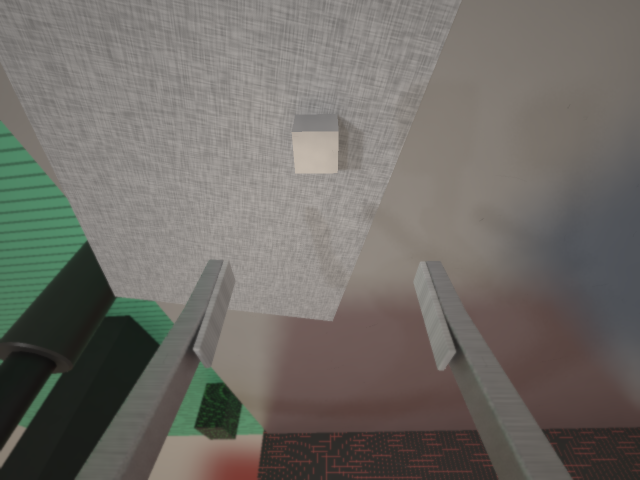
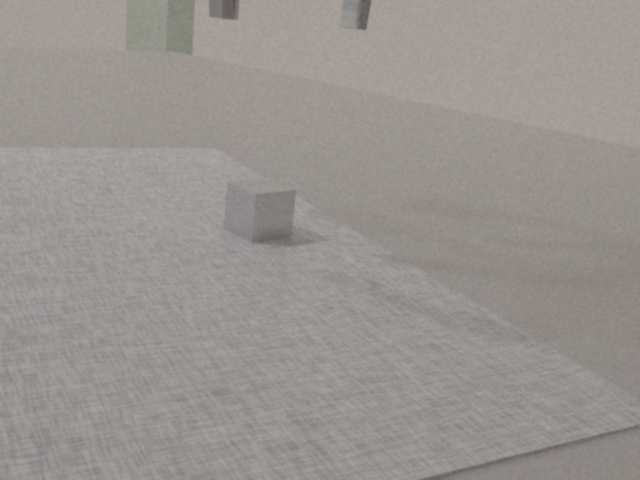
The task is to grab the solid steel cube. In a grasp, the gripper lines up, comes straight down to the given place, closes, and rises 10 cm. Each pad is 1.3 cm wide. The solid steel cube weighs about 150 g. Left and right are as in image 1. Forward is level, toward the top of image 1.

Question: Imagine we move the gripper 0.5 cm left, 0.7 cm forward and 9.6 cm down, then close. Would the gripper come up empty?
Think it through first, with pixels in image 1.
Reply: Open fingertips: (258, 146) and (376, 146)
Their height above the table: 1.7 cm
Way in: clear.
The fingers overlap it by 1.0 cm from their tips.
Width at the pads: 2.6 cm
Once gripped, the pads press on it head-on.
Weight: about 150 g
Center of mass: (316, 143), 0.1 cm horizontally from the middle of where it's gripped
The pads can hold that.
Answer: No

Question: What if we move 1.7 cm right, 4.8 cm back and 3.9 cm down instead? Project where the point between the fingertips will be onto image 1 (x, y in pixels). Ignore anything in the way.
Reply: (350, 274)

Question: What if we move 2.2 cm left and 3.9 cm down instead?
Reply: (280, 212)
